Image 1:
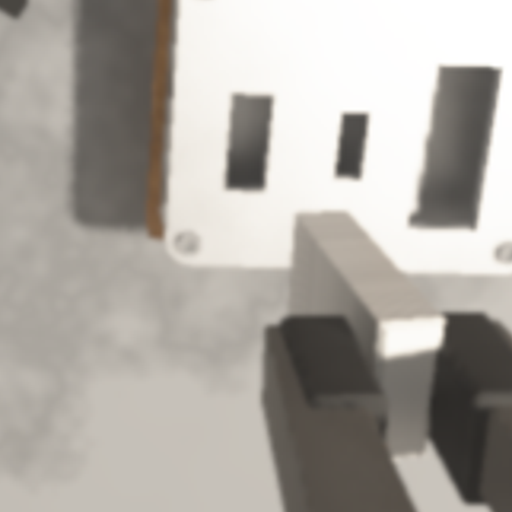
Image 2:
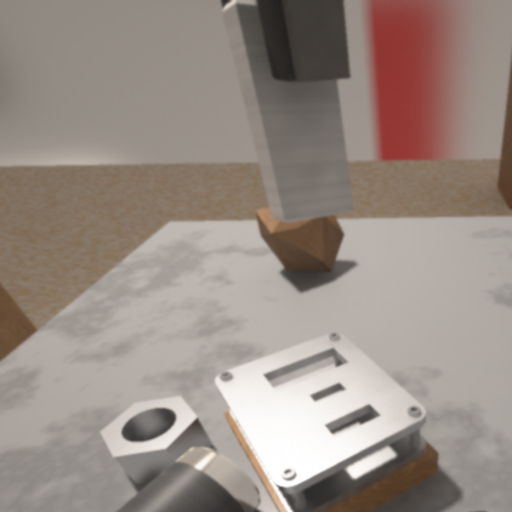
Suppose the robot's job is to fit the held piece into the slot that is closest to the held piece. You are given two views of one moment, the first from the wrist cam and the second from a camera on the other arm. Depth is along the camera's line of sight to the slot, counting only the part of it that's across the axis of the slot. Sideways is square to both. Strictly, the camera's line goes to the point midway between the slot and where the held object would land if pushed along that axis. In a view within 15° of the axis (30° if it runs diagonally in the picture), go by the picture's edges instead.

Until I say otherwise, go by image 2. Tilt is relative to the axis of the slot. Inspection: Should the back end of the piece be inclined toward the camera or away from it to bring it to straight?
The back end should be inclined 8° toward the camera.
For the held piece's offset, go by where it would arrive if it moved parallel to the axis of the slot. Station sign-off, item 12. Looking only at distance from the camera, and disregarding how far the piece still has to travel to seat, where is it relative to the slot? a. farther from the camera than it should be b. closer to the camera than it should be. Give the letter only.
a
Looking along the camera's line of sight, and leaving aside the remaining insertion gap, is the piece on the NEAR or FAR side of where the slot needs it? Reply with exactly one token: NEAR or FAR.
FAR
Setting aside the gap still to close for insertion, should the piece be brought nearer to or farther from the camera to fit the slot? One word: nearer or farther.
nearer
